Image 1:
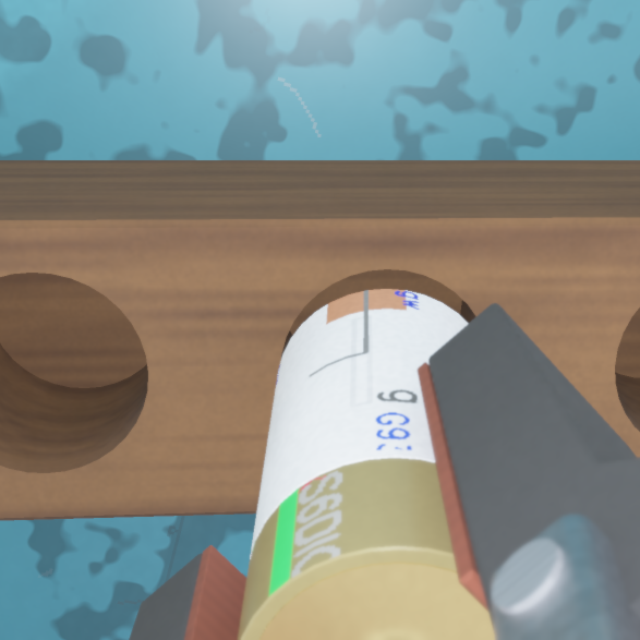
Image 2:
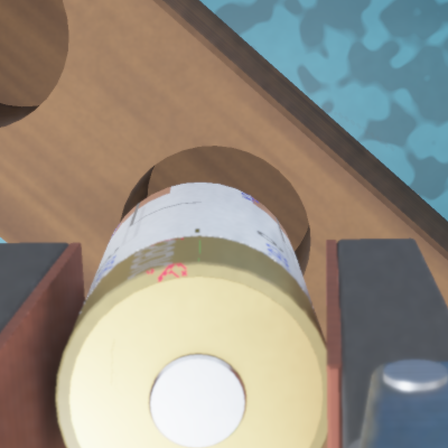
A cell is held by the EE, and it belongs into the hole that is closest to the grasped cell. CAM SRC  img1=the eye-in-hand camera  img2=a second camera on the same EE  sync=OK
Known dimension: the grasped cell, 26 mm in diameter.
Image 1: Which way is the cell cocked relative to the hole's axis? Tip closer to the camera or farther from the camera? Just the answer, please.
Closer
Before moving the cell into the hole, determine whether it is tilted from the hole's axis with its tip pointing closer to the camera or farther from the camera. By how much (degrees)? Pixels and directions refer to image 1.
5° closer
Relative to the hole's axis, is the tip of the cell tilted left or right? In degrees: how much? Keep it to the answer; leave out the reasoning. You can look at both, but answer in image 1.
4° right
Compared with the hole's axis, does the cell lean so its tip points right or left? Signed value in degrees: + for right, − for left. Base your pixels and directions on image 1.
+4
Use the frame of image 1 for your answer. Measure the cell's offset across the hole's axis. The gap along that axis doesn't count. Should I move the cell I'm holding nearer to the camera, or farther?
I should move it farther.
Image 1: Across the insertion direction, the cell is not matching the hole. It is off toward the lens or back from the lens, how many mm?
Toward the lens, 2.6 mm.
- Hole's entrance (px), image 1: (385, 369)
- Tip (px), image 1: (385, 386)
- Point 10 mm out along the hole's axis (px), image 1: (391, 400)
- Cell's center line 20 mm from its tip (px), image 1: (388, 477)
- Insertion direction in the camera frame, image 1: [-0.09, -0.26, 0.96]
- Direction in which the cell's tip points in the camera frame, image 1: [-0.04, -0.35, 0.94]
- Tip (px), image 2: (200, 277)
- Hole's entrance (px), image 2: (215, 240)
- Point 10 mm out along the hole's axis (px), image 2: (208, 257)
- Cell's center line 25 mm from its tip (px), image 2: (199, 327)
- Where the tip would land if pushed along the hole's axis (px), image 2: (208, 256)
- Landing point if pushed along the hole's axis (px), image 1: (379, 352)
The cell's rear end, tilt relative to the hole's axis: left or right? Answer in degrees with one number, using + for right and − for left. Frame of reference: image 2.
+6
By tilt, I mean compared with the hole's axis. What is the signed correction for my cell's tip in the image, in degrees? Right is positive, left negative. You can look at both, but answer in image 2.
6°
